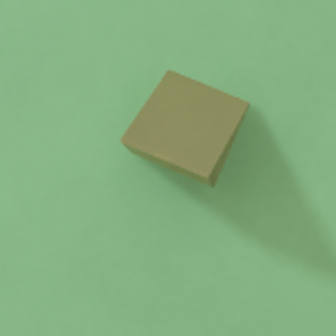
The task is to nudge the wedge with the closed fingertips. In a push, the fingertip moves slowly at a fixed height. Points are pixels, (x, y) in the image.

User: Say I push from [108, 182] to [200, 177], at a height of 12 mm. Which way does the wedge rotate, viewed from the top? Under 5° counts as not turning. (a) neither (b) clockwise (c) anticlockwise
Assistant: c
